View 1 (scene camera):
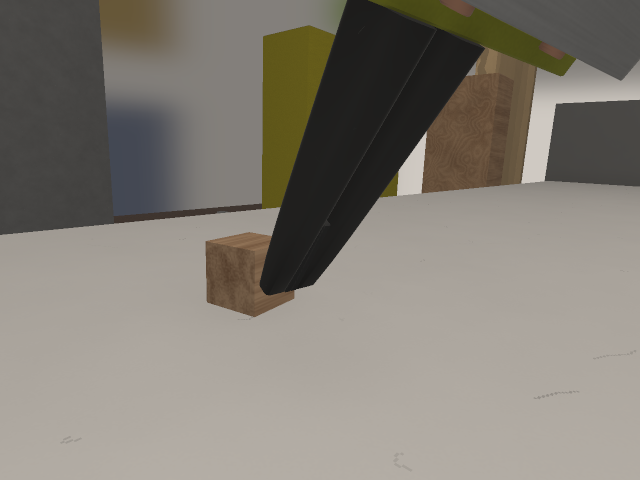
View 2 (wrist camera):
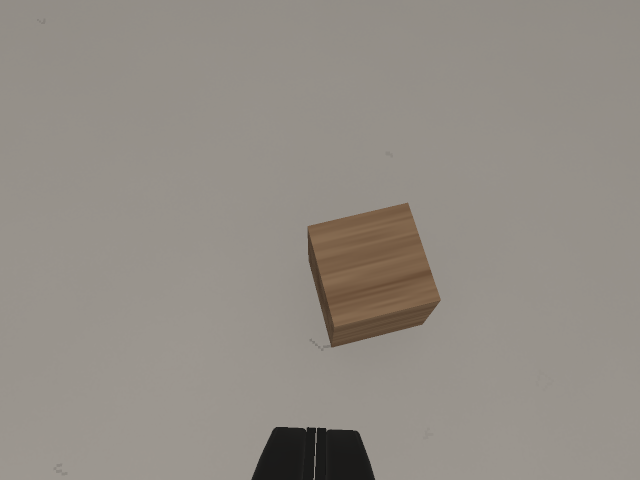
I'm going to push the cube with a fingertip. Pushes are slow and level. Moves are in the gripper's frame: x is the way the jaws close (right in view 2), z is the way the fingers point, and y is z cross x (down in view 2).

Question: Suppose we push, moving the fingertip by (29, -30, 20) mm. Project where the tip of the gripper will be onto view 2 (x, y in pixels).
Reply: (446, 281)

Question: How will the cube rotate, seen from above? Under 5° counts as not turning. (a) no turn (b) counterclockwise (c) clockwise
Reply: b

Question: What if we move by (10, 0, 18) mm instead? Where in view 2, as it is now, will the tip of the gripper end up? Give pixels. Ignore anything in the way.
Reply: (360, 400)
